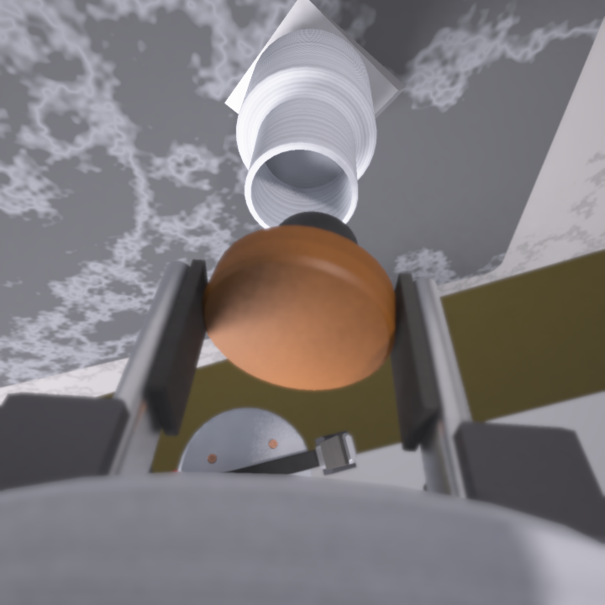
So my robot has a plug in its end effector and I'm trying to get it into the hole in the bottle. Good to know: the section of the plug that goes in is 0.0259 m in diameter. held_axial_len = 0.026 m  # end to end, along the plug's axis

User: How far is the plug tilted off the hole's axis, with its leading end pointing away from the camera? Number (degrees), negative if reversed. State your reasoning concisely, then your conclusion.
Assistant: Leading end at (315, 248)
20 mm back along its center line: (300, 310)
If it were straight, that would be at (312, 313)
The difference has a component of 1.7 px closer to the camera
At about 3.46 px/mm, that's 1.7 / 3.46 = 0.5 mm
Its tail end leans asin(0.5 / 20) = 1° that way, so its leading end points farther from the camera
=> 1
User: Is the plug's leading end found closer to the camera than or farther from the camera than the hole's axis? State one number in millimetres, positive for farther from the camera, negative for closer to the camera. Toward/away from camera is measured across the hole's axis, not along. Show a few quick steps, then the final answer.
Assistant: Leading end at (315, 248), hole at (301, 197)
Gap along the axis ≈ 20.1 mm
Pushed straight in, it lands at (317, 198)
Its miss has a component of 0.4 px farther from the camera
Scale that way ≈ 3.35 px/mm
Offset = 0.4 / 3.35 = 0.1 mm
=> 0.1
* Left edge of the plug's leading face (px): (273, 242)
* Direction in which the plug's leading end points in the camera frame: [0.16, -0.69, 0.70]
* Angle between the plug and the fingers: 7 deg
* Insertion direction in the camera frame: [0.05, -0.72, 0.69]
